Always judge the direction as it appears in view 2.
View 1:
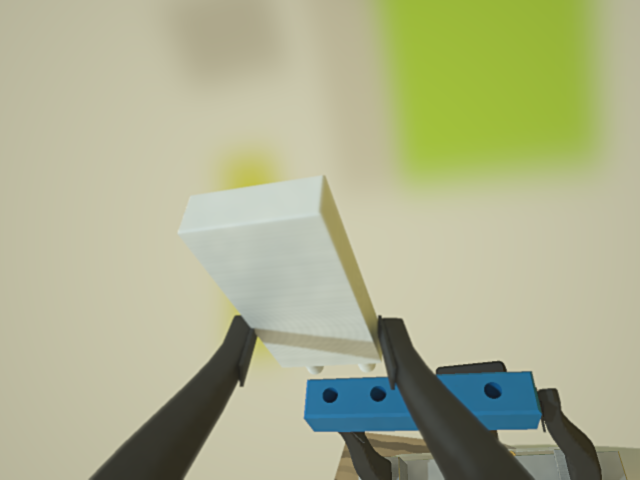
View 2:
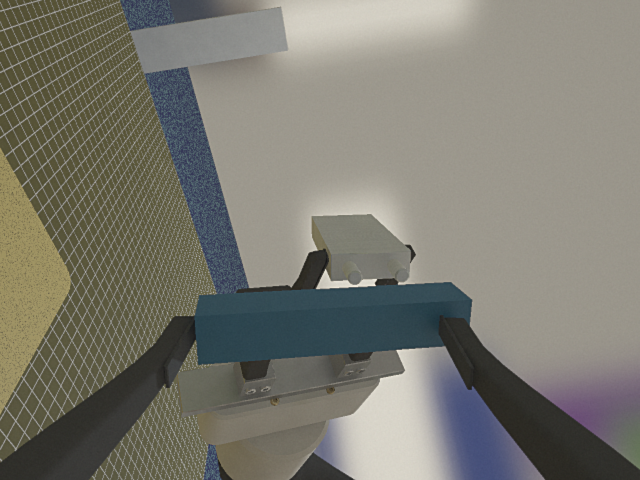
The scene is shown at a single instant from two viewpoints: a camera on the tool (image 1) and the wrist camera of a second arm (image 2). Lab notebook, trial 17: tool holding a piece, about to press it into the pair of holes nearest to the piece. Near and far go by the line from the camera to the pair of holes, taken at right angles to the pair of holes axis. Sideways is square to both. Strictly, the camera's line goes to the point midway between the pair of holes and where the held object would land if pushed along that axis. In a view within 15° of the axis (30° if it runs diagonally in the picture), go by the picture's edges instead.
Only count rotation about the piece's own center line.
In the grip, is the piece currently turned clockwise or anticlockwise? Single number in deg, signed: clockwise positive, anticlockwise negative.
-4
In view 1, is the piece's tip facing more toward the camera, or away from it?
Away
